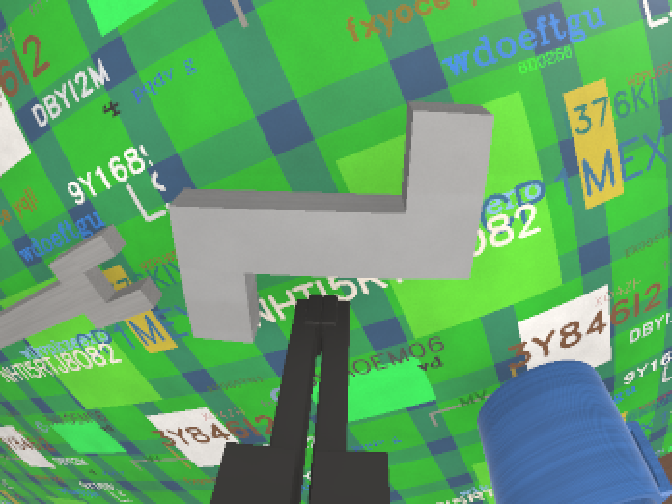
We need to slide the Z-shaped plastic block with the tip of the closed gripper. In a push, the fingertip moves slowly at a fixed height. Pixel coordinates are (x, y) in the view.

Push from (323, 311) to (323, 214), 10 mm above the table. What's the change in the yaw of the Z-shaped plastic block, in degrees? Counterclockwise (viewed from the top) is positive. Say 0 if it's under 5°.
0
